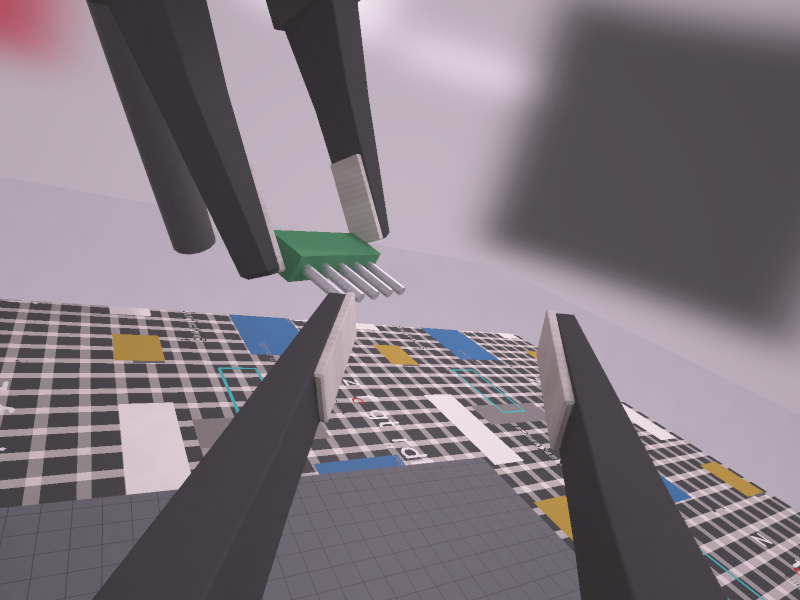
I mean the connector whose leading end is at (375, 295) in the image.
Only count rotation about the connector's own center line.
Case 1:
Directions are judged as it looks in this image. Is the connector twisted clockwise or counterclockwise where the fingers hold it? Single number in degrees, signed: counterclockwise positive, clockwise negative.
-15
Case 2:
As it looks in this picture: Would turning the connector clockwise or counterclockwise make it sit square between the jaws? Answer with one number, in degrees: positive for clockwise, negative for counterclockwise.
-15
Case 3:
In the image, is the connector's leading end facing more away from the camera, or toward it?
Toward
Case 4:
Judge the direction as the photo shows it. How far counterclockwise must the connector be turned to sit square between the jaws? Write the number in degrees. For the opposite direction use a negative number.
15
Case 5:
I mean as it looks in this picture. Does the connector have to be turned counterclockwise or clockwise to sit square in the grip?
Counterclockwise
